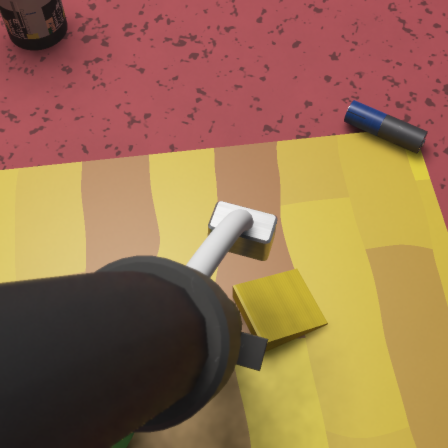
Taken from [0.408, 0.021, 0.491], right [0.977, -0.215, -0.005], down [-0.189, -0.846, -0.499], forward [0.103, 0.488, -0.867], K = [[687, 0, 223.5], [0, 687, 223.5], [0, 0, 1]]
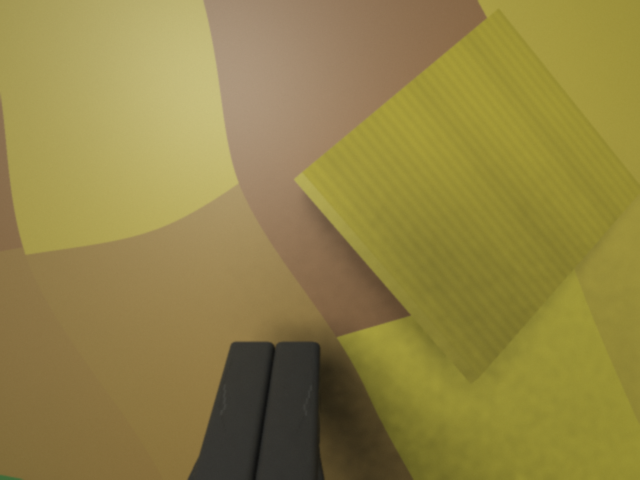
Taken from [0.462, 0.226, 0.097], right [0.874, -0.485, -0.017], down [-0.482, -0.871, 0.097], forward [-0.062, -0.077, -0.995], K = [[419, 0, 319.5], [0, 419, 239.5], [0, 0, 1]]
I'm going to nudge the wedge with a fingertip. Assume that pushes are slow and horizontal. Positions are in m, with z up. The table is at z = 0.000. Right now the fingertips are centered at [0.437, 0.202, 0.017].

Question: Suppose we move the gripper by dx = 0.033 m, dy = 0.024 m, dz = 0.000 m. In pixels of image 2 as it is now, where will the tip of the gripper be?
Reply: [368, 176]

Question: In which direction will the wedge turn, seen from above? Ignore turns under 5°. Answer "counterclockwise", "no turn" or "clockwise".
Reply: clockwise

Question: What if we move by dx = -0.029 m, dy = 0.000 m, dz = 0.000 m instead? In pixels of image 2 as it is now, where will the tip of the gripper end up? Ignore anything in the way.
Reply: [152, 429]
